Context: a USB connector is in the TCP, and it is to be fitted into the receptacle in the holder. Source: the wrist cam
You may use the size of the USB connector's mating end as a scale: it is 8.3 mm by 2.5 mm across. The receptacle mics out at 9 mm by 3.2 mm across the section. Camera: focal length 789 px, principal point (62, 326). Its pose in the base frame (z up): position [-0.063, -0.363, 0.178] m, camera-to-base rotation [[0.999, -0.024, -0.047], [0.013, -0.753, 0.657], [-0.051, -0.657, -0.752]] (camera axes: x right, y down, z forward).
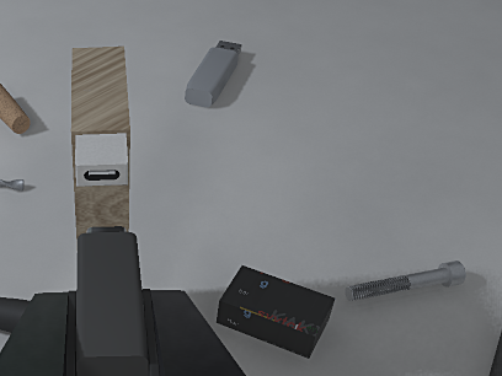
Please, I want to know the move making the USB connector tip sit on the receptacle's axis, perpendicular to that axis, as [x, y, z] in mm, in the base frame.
[-0.5, 0.0, -11.6]
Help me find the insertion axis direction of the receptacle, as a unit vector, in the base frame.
[0.00, 1.00, 0.00]
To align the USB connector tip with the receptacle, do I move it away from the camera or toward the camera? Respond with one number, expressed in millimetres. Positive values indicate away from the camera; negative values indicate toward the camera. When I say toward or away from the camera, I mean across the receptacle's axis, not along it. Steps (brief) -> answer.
Tip at (106, 231), receptacle at (101, 175)
Gap along the axis ≈ 33.6 mm
Pushed straight in, it lands at (103, 136)
Its miss has a component of 38.8 px toward the camera
Scale that way ≈ 3.36 px/mm
Offset = 38.8 / 3.36 = 11.5 mm
Answer: 11.5
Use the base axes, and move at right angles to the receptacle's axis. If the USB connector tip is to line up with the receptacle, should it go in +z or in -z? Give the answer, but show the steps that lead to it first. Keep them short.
Move right ≈ -0.6 mm, along [1.00, 0.00, 0.01]
Move away from the camera ≈ 11.6 mm, along [0.01, 0.00, -1.00]
z: -0.6 × 0.01 + 11.6 × -1.0 = -11.6 mm
Answer: -z
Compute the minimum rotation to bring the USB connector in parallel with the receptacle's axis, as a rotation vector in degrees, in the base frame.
[12, 0, 0]
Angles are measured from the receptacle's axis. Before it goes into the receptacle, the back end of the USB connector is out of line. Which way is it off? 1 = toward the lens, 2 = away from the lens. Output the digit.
1
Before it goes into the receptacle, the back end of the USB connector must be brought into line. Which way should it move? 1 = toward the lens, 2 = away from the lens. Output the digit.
2
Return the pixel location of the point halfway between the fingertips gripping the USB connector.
(109, 300)
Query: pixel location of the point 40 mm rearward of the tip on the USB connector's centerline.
(111, 350)
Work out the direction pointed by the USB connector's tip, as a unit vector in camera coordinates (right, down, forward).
[0.02, -0.61, 0.79]
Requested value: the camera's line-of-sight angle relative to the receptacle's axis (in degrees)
38°
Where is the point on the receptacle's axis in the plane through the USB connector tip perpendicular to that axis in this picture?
(104, 270)
